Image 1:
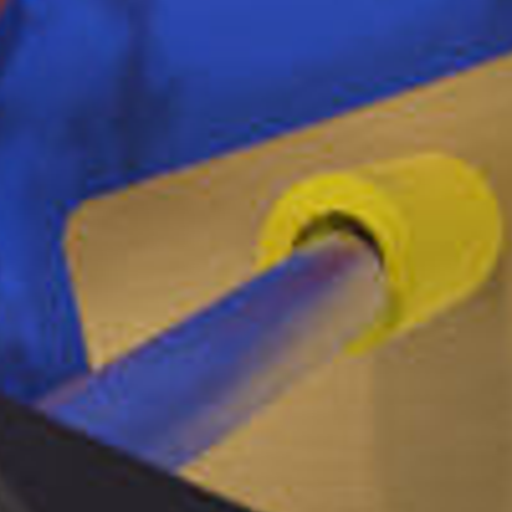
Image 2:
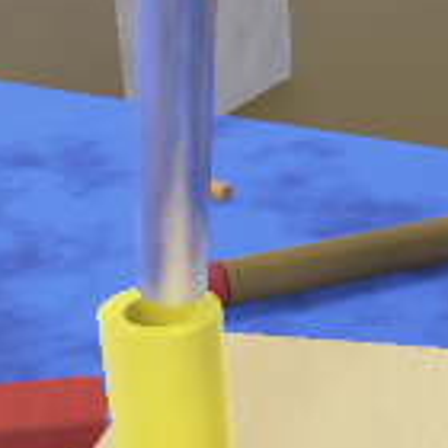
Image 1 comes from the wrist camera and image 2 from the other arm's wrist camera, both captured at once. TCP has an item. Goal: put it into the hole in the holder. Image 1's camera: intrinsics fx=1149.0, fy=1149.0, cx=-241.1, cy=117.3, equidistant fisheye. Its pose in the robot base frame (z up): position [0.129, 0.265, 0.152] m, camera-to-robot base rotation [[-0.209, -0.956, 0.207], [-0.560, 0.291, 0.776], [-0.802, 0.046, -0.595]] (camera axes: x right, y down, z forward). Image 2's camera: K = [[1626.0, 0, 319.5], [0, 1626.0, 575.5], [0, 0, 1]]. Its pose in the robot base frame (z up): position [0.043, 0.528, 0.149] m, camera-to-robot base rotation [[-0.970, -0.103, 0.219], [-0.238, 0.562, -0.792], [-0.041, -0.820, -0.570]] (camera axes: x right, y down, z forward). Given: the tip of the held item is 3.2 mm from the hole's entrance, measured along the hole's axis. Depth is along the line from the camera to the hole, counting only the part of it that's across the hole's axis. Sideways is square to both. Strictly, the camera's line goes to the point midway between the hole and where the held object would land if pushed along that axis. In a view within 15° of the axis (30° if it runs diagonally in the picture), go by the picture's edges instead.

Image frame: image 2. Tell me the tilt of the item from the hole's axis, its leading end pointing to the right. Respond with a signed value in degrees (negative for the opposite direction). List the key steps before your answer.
Leading end at [171, 287]
30 mm back along its center line: [175, 100]
If it were straight, that would be at [151, 87]
The difference has a component of 22.1 px to the right
At about 7.28 px/mm, that's 22.1 / 7.28 = 3.0 mm
Its rear end leans asin(3.0 / 30) = 6° that way, so its leading end points to the left
Answer: -6
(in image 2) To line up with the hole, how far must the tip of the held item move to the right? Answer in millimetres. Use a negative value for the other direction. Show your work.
Leading end at [171, 287], hole at [159, 310]
Gap along the axis ≈ 3.2 mm
Pushed straight in, it lands at [173, 306]
Its miss has a component of 14.4 px to the right
Scale that way ≈ 6.68 px/mm
Offset = 14.4 / 6.68 = 2.2 mm
Answer: -2.2
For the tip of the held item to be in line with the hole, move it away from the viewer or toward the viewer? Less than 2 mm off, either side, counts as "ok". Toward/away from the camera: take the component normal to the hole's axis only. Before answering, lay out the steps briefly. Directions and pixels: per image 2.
Image 2: leading end at [171, 287], hole at [159, 310]
Image 1: leading end at [340, 283], hole at [336, 265]
Let g be the gap along the axis, d the offset away from image 2's camera, and s the offset to the right in image 2
s ≈ 2.2 mm
In image 2 it looks 3.2 mm out along the axis: 0.91 g + 0.42 d = 3.2
In image 1 it looks 0.1 mm out along the axis: 0.44 g - 0.86 d - 0.25 s = 0.1
Solving: g = 3.1 mm, d = 0.8 mm
Answer: ok
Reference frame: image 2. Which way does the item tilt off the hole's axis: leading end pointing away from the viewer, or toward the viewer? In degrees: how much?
away, 9°
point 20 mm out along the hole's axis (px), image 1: [241, 299]
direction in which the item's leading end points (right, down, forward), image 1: [0.82, -0.22, 0.53]
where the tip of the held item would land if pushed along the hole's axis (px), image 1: [353, 278]
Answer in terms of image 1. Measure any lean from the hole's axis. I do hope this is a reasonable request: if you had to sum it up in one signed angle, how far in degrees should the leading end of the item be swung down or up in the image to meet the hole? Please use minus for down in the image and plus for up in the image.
-8°
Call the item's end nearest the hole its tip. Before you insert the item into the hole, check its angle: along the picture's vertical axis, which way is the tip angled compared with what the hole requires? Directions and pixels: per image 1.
Up
